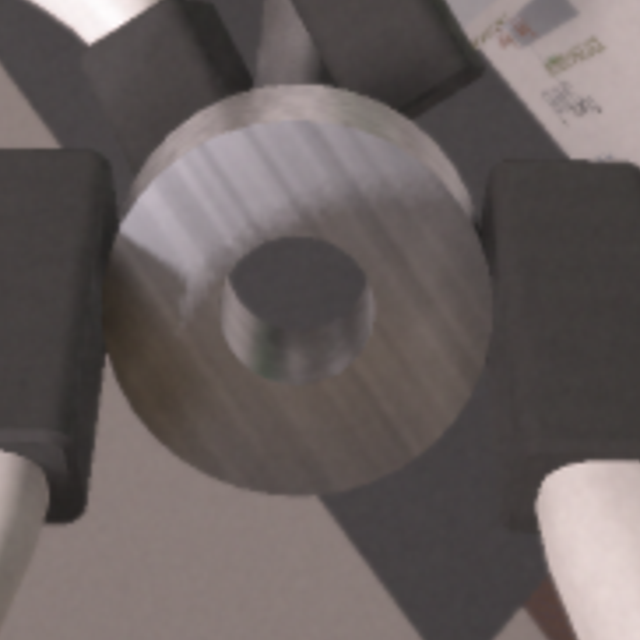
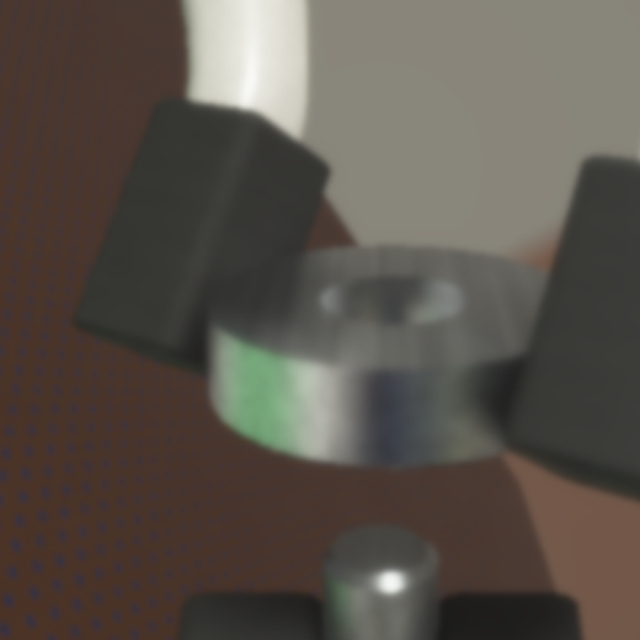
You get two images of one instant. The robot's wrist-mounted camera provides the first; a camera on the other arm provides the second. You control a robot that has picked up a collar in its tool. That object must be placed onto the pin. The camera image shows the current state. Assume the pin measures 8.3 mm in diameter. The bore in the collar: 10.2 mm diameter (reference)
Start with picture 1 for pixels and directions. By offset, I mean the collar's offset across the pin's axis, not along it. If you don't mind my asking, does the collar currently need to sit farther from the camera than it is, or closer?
closer
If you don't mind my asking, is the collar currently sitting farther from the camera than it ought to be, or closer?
farther
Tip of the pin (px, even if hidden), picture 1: (300, 163)
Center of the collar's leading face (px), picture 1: (298, 261)
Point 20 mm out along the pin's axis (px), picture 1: (297, 298)
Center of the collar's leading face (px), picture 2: (394, 386)
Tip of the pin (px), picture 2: (380, 549)
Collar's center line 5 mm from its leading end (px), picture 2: (394, 319)
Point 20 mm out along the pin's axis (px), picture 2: (380, 281)
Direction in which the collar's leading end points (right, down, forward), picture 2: [0.00, 0.97, 0.23]
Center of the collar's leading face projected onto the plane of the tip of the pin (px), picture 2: (393, 538)
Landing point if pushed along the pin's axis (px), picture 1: (299, 185)
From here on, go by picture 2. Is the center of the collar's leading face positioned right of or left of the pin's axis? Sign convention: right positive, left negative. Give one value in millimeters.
1
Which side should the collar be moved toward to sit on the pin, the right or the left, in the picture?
left
